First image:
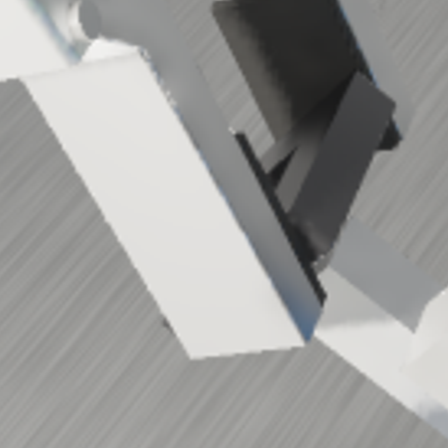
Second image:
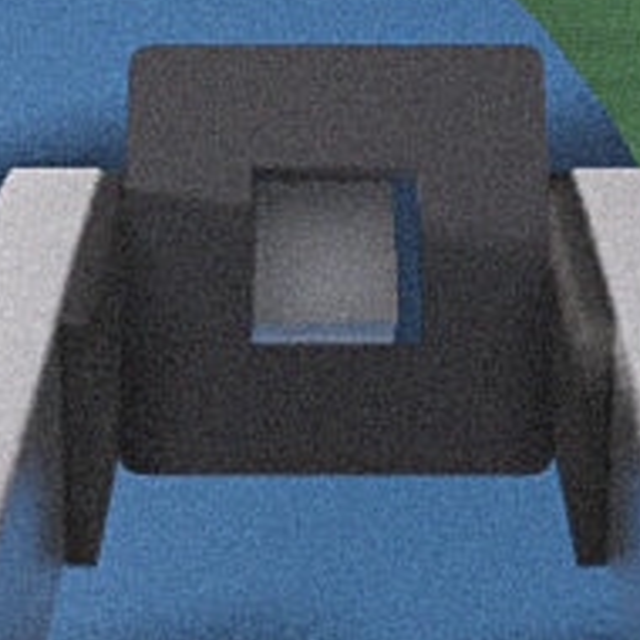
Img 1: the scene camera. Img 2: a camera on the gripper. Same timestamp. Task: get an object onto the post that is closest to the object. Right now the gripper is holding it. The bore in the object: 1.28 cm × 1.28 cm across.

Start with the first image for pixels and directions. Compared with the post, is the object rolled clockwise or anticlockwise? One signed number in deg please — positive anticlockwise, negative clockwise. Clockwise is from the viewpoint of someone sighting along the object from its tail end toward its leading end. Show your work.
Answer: Across its leading end, its midline runs from (237, 284) to (368, 171)
Matched to the post, that would run from (236, 287) to (369, 169)
So it's rolled about 2° clockwise
Final answer: -2
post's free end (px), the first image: (316, 261)
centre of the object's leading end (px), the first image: (300, 230)
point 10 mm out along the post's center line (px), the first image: (259, 216)
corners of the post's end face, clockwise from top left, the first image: (304, 256), (351, 214), (328, 266), (280, 308)
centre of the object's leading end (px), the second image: (337, 263)
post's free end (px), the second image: (322, 249)
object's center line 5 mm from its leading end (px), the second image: (336, 256)
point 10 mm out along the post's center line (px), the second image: (321, 233)
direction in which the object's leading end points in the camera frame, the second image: [0.01, 0.29, 0.96]
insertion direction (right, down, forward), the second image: [0.00, 0.30, 0.95]
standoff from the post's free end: 4.4 mm
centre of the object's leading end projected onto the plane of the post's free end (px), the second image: (337, 270)
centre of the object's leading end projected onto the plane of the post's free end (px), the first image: (325, 250)
